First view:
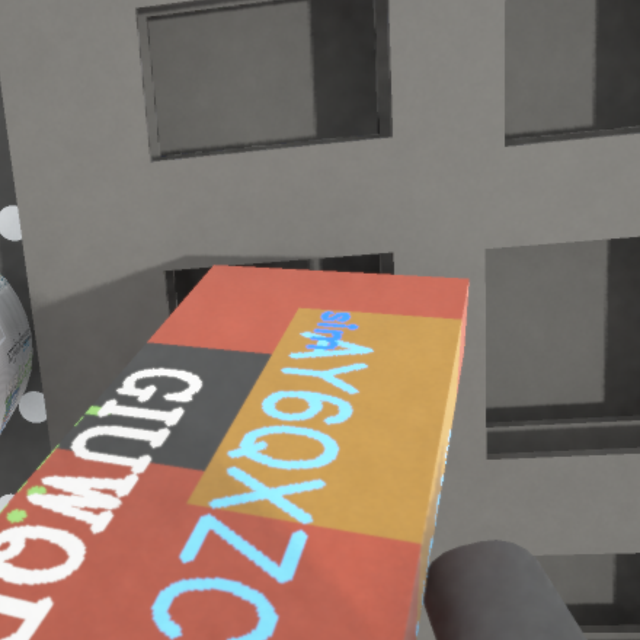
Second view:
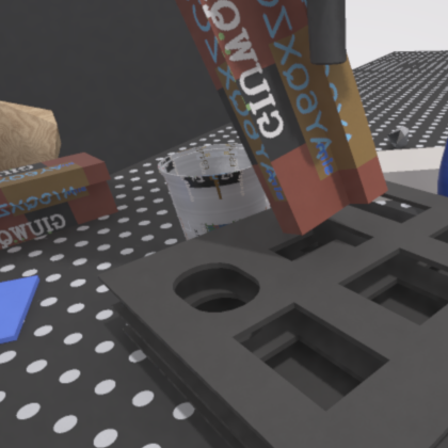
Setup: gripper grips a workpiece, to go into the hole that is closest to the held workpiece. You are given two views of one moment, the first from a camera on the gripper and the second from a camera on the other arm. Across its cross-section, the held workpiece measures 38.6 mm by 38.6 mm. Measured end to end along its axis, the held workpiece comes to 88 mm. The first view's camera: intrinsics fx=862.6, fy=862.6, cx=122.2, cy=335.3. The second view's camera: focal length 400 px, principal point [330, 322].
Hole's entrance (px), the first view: [283, 369]
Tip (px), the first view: [333, 382]
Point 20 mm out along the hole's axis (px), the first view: [287, 407]
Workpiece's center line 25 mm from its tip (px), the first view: [298, 465]
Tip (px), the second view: [326, 211]
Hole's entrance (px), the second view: [313, 239]
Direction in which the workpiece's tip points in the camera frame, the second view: [0.36, 0.78, 0.51]
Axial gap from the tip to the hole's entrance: 0.0147 m
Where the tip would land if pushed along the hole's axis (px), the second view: [328, 242]
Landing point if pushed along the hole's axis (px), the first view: [326, 356]

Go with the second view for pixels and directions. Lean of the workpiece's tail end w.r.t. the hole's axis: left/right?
Left

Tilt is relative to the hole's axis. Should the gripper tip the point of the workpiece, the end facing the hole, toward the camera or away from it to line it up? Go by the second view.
Away from it

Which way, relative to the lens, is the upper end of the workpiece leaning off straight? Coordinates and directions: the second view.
Away from the lens

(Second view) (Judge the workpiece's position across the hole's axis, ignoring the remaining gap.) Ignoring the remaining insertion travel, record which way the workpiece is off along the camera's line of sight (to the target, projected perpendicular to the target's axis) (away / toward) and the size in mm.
Toward, 4.5 mm

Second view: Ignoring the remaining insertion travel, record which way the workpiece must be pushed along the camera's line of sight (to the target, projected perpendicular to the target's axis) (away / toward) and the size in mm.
Away, 4.5 mm

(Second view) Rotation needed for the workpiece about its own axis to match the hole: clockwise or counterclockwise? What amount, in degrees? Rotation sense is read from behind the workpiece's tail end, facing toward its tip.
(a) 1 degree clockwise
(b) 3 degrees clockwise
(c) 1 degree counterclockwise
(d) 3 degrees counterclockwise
d
